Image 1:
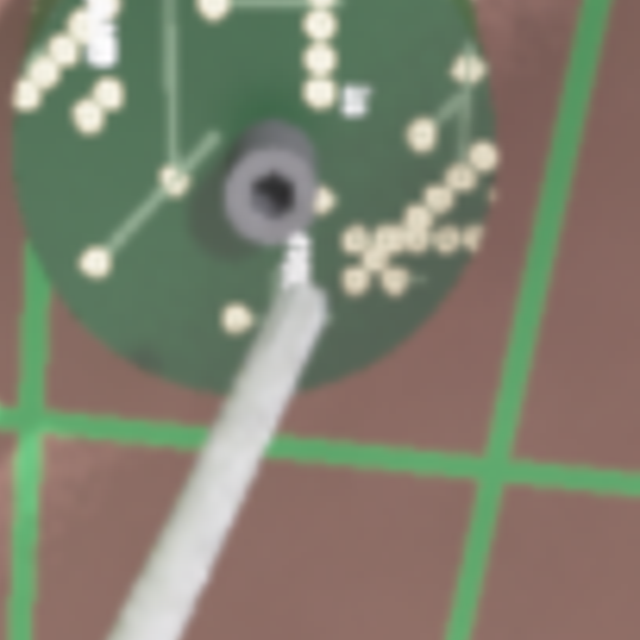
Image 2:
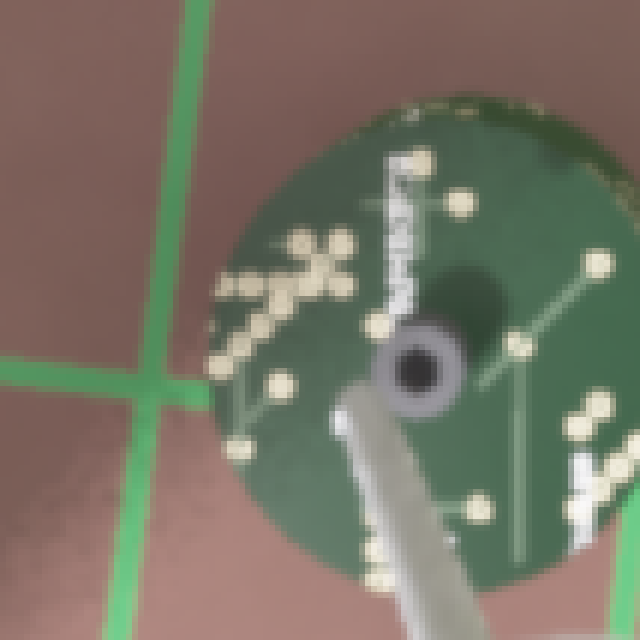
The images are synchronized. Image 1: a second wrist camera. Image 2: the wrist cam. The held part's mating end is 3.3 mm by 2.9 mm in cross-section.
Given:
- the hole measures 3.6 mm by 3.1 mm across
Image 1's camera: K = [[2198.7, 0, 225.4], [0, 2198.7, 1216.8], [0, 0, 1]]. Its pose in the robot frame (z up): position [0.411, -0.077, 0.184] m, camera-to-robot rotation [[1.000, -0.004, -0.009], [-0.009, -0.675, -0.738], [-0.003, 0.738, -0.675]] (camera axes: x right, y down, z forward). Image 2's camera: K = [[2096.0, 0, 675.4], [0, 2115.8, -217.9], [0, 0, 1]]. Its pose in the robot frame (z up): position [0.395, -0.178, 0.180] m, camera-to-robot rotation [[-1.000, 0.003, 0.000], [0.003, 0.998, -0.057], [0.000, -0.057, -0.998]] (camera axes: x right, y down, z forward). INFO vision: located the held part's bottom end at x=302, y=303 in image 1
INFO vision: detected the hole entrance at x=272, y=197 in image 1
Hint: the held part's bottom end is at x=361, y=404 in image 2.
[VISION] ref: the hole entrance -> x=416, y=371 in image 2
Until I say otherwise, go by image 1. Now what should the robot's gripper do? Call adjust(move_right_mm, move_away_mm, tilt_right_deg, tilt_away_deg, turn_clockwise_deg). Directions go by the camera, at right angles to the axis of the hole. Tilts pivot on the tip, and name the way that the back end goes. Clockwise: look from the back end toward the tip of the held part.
adjust(-1.9, -1.1, 14, 0, 0)
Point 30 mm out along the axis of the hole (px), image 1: x=277, y=402
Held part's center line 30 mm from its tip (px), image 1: x=192, y=534
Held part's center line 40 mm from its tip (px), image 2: x=435, y=597
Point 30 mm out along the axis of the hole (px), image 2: x=353, y=485
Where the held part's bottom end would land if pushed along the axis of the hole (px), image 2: x=390, y=357
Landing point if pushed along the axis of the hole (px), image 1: x=298, y=211
